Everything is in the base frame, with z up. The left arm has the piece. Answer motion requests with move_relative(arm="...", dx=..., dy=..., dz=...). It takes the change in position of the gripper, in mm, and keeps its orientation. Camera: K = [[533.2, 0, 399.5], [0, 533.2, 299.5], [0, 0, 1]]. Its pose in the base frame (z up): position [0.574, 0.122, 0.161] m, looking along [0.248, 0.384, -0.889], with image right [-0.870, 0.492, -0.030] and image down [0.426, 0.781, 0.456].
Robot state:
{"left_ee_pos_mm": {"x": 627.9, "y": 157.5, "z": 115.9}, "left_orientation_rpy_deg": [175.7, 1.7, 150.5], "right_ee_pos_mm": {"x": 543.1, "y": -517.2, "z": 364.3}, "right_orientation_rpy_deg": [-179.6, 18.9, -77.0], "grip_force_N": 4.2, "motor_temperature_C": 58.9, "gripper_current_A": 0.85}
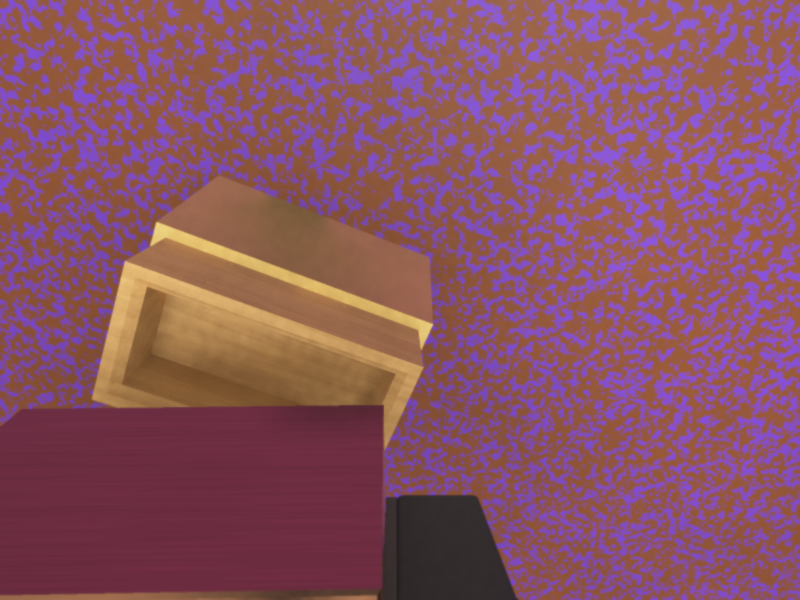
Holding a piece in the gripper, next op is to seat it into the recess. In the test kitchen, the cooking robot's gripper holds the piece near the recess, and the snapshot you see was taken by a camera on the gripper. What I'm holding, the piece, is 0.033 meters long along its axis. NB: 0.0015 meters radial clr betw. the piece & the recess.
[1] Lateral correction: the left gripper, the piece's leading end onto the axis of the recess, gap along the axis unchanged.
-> move_relative(arm="left", dx=4.0, dy=3.2, dz=0.7)
